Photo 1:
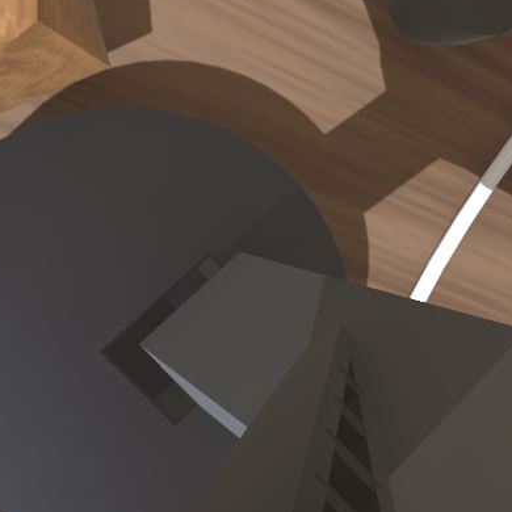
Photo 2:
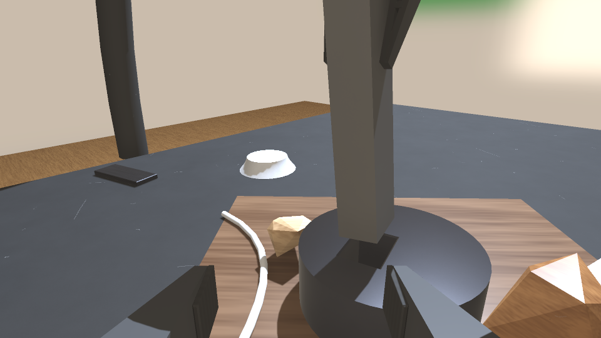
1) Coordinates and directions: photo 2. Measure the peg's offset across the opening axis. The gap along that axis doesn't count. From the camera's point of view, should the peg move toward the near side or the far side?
Toward the far side.
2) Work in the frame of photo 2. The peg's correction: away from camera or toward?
Away from the camera.
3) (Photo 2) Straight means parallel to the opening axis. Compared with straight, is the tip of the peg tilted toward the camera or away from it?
The tip is tilted 2° toward the camera.
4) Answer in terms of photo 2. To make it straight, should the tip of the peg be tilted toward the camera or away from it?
The tip should be tilted 2° away from the camera.
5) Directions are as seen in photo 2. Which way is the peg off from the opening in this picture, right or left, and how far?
Left, 1.4 mm
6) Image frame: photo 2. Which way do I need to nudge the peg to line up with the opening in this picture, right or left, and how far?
Right, 1.4 mm
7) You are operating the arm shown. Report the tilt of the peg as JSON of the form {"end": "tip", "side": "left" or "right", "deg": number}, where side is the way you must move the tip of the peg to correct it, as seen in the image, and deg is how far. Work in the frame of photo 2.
{"end": "tip", "side": "left", "deg": 5}
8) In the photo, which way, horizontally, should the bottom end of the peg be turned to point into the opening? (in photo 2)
Left
